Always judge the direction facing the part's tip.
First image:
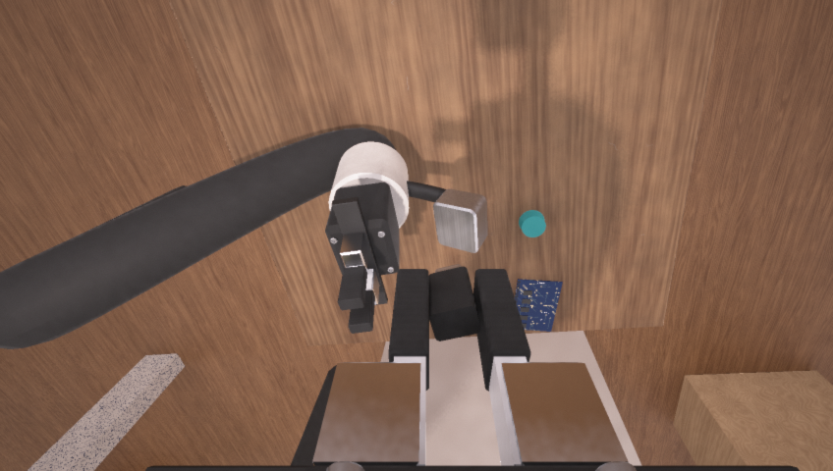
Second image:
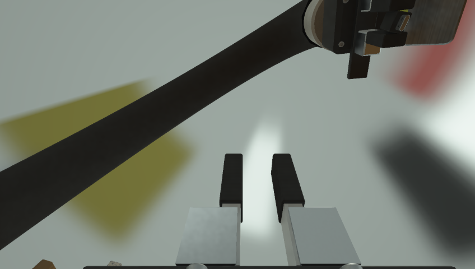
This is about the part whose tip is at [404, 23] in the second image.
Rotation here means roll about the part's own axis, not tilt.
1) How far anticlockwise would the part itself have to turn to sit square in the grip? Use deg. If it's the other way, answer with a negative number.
+15

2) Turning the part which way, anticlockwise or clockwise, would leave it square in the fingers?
anticlockwise
